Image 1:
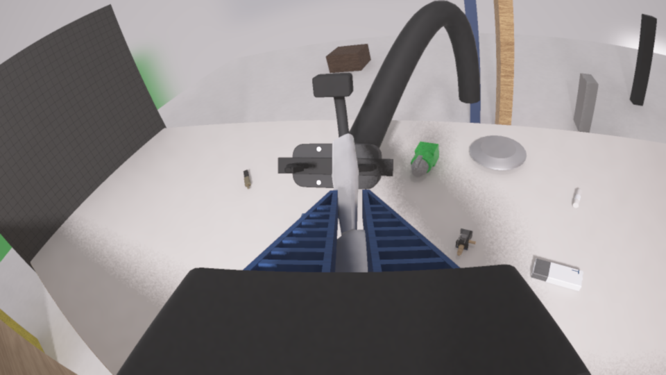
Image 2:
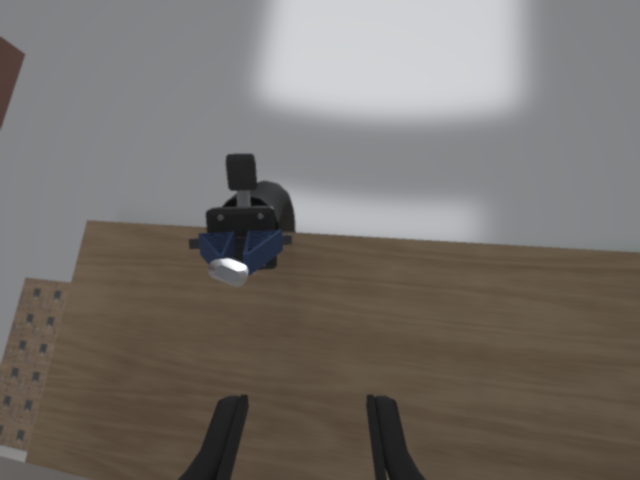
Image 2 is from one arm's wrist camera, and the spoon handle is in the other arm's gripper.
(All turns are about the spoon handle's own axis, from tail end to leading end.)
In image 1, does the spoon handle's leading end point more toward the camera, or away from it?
away
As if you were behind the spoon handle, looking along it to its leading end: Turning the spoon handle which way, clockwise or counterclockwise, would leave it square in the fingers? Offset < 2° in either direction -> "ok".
clockwise
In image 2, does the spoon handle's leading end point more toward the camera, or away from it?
toward
